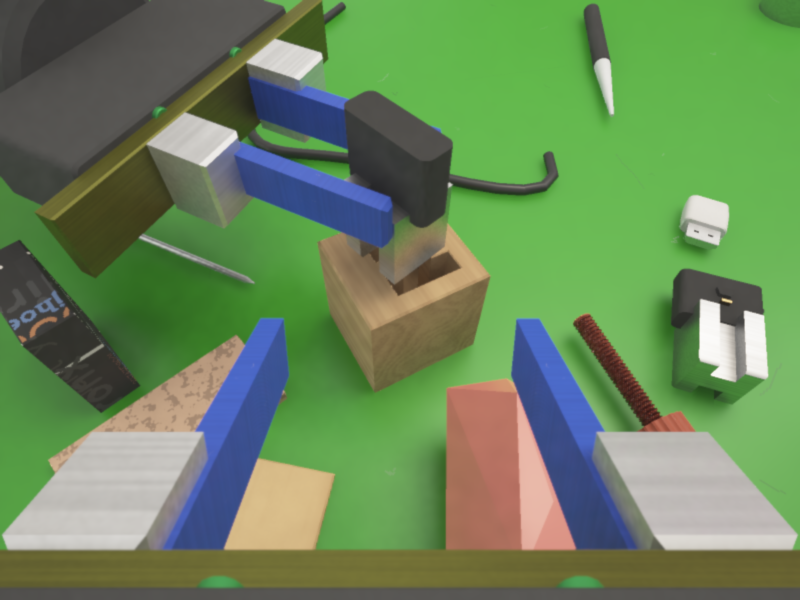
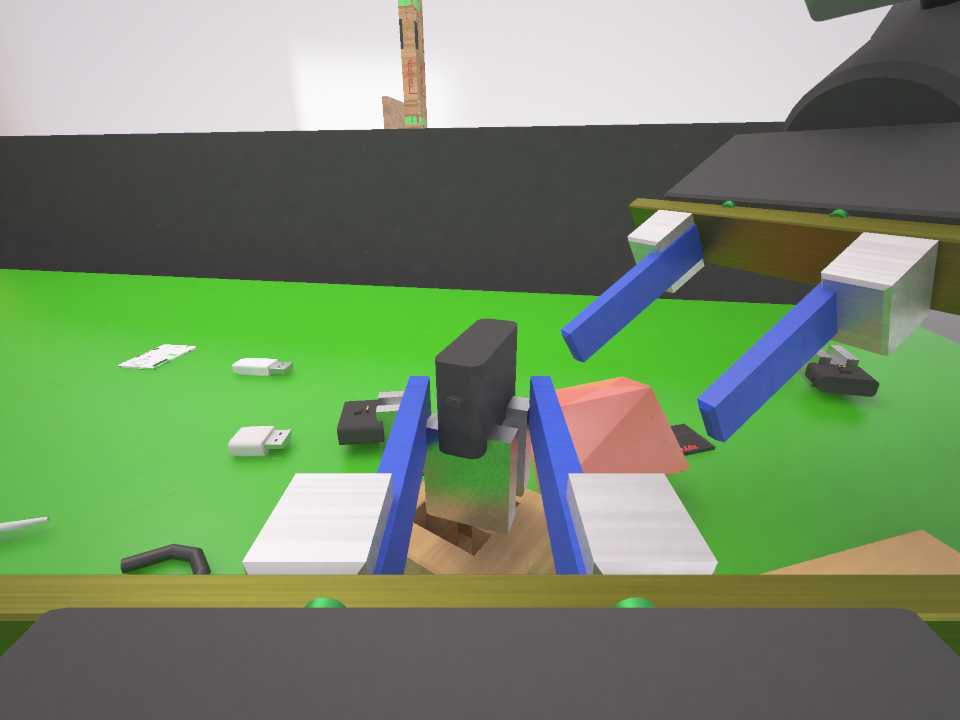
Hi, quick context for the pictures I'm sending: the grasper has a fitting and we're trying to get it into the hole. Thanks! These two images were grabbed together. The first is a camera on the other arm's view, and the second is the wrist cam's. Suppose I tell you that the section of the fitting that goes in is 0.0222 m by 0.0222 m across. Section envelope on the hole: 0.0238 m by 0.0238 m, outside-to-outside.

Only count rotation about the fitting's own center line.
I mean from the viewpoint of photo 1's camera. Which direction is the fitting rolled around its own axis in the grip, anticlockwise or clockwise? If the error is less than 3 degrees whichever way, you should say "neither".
Clockwise
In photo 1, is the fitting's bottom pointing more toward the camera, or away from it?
Away
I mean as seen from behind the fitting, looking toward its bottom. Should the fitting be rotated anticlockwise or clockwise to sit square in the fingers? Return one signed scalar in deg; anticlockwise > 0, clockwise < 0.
19.5
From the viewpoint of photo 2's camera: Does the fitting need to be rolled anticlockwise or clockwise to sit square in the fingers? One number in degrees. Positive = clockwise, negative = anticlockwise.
-19.5
